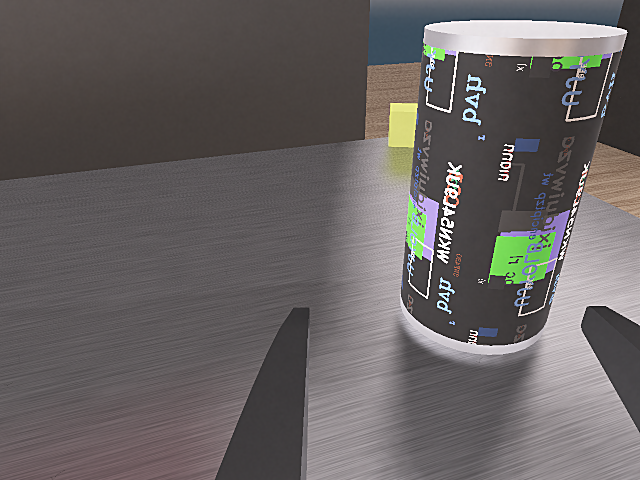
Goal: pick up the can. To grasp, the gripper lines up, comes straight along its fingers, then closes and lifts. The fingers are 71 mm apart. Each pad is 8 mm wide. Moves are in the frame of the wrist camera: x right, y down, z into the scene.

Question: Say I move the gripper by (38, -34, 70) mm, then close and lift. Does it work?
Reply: Yes
